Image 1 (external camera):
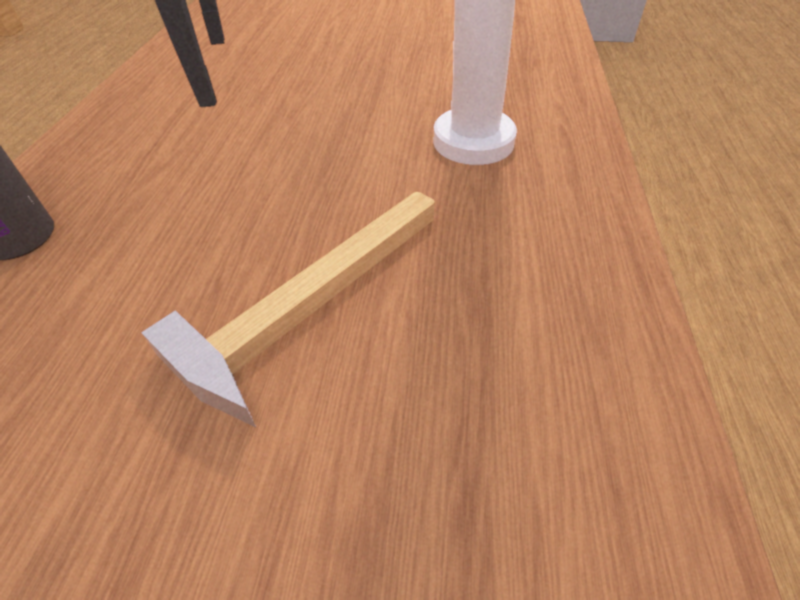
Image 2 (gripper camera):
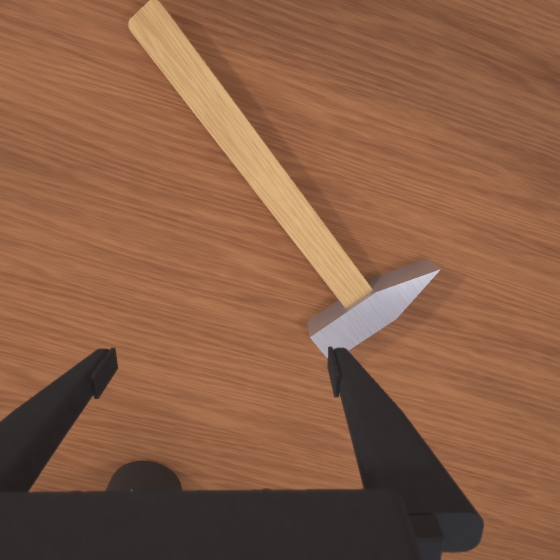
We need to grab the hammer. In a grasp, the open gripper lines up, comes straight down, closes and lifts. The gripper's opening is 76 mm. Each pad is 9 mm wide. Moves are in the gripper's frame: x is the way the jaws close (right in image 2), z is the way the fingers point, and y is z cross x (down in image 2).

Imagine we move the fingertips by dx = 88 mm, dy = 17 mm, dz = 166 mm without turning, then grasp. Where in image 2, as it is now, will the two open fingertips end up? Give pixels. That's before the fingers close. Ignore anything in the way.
(316, 263) and (417, 263)

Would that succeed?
No.
